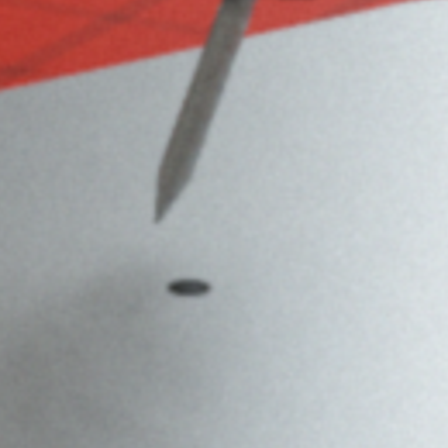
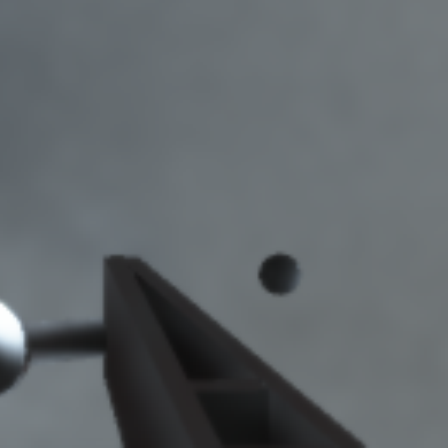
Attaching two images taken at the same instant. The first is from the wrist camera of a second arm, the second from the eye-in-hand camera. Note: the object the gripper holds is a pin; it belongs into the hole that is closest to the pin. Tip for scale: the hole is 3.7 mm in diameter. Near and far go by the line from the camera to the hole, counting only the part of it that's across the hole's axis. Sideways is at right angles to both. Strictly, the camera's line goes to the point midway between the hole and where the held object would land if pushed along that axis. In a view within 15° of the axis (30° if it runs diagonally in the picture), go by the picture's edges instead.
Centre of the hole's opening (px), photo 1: (189, 287)
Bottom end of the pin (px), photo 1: (156, 223)
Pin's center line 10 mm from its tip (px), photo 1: (196, 113)
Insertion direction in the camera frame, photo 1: [0.04, 0.96, 0.29]
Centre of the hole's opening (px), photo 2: (280, 274)
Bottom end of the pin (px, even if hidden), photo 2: (194, 328)
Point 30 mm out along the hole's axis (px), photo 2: (372, 421)
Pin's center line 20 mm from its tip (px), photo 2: (104, 337)
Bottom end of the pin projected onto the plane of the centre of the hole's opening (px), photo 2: (190, 318)
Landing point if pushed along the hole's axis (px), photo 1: (156, 249)
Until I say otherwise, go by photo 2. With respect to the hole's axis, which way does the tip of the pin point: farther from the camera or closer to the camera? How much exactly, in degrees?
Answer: 31 degrees farther
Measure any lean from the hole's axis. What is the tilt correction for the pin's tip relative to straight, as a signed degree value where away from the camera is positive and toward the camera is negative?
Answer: -31°
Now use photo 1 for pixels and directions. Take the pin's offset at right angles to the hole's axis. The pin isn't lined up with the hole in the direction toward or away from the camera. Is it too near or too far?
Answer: Too far
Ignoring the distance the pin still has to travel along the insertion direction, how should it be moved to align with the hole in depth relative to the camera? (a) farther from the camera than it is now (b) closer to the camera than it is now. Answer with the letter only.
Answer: b
